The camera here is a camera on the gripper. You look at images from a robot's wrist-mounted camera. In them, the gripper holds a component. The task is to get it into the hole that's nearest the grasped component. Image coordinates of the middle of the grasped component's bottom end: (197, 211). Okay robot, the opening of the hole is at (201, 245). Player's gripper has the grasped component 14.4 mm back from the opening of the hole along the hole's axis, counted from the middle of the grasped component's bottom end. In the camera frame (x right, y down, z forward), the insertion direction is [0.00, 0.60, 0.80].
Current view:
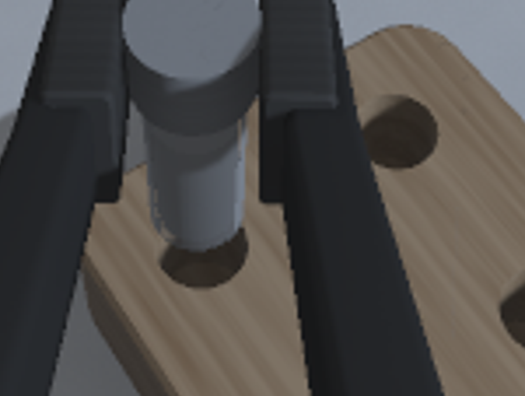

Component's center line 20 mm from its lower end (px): (194, 131)
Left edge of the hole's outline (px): (155, 248)
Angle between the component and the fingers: 74.6°
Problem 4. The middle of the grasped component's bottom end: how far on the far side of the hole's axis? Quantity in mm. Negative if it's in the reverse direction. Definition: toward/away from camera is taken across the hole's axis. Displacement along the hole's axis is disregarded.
-2
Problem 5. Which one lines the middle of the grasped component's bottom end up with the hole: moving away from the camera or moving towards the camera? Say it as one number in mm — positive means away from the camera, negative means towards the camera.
2
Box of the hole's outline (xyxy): [155, 204, 248, 289]
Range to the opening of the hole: 19.2 cm
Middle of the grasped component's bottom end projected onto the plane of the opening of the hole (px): (199, 260)
